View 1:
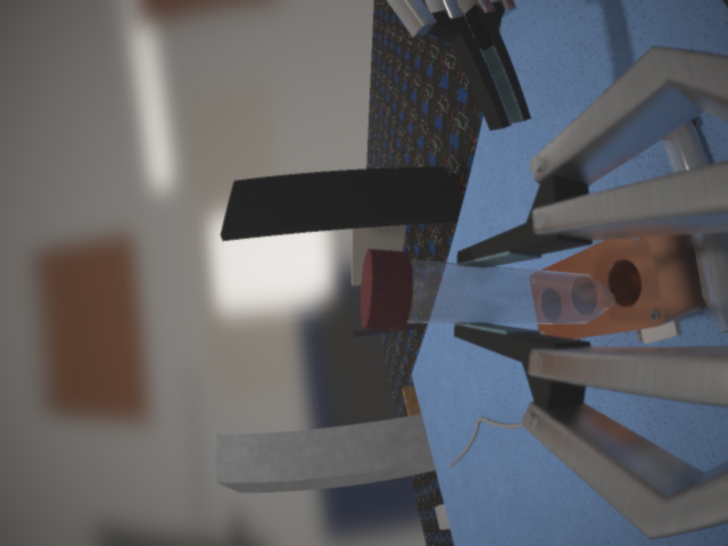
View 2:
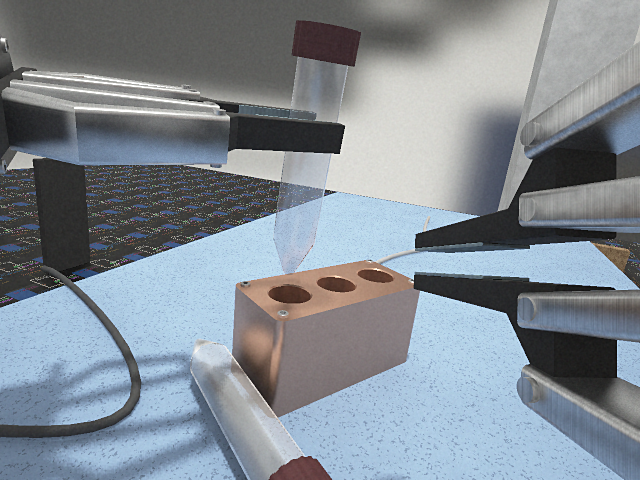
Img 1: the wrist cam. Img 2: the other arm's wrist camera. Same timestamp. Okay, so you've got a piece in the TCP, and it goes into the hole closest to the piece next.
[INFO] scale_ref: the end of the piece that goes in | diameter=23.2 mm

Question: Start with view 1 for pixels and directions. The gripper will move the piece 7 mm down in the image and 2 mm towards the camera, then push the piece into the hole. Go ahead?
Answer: Not yet. That move goes the wrong way. Tilt the piece's rear end 9° down in the image, pivoting on its leading end. Shift the piece 7 mm up in the image and 2 mm towards the camera. Then push it straight in.

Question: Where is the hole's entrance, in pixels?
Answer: [623, 283]

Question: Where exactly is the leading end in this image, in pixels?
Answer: [611, 299]

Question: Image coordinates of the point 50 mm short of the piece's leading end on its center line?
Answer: [538, 297]

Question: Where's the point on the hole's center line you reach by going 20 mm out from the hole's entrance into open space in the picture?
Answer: [599, 288]

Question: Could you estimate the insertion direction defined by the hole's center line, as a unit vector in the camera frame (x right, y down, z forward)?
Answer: [0.99, -0.10, 0.14]

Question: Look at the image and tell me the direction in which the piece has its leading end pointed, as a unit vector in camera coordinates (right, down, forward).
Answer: [0.99, 0.06, 0.13]

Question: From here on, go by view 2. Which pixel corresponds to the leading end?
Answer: [288, 272]

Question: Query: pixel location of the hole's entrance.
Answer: [289, 293]

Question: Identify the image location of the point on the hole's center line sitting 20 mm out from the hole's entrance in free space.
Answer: [292, 260]

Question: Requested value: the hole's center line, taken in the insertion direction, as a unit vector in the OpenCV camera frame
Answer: [-0.10, 0.95, 0.29]

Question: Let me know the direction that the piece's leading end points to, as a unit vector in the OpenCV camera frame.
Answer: [-0.16, 0.89, 0.42]

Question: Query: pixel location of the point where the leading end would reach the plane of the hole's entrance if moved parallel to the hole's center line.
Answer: [287, 288]

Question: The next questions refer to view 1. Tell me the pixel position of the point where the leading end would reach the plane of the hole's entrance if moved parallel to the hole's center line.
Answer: [622, 297]
